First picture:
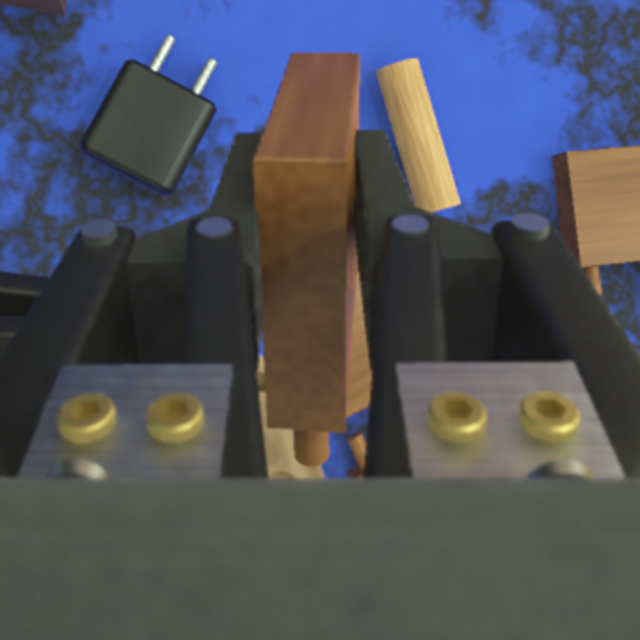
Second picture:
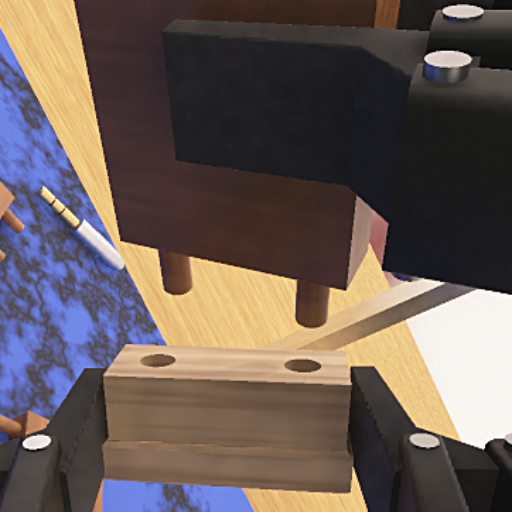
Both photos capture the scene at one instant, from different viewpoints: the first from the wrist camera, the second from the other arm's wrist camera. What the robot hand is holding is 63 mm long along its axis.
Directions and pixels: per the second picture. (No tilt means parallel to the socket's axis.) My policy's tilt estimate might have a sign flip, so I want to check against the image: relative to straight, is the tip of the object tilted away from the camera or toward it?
The tip is tilted away from the camera.
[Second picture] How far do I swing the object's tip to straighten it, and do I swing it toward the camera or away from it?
21.5°, toward the camera
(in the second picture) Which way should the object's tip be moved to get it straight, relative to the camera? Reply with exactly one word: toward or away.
toward
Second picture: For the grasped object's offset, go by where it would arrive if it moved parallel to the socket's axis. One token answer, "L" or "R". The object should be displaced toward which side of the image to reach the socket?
L
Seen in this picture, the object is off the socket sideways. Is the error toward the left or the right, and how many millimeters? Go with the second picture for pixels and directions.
Toward the right, 2.7 mm
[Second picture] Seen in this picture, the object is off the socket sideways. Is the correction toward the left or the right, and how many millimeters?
Toward the left, 2.7 mm
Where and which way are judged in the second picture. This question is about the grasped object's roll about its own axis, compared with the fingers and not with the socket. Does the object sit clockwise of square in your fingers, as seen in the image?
Yes
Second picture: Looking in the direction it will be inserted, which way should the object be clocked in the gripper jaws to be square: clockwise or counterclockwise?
Counterclockwise
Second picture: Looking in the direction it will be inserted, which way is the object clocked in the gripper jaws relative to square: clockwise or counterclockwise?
Clockwise
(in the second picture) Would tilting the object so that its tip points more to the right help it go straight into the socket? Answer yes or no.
no
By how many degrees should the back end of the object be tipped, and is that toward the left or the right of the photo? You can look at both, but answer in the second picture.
2.3°, toward the right.
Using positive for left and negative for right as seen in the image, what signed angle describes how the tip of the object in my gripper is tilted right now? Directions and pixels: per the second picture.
-2.3°
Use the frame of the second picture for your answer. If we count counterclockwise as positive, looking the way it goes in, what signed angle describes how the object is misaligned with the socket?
-19.2°
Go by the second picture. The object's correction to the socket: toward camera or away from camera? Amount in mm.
Toward camera, 6.0 mm.
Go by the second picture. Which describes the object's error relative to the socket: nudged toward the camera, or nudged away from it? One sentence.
It's nudged away from the camera.
